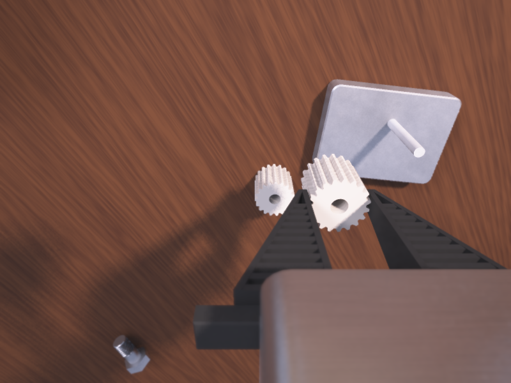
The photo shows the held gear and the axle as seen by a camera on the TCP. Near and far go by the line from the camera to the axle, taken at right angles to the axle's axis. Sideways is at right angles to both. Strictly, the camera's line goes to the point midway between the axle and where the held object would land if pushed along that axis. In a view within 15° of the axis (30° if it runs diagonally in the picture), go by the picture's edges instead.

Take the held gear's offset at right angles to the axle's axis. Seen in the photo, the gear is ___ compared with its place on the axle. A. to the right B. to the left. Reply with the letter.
B
